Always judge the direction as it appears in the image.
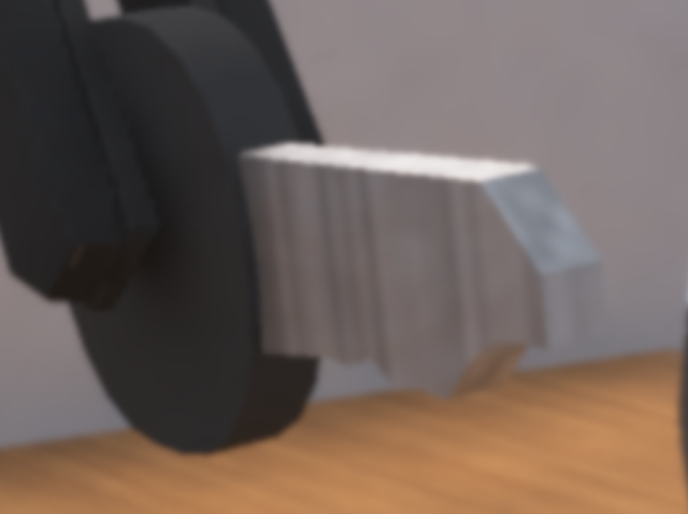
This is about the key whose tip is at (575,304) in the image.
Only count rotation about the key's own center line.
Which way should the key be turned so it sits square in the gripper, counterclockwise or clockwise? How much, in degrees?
Clockwise, 11 degrees
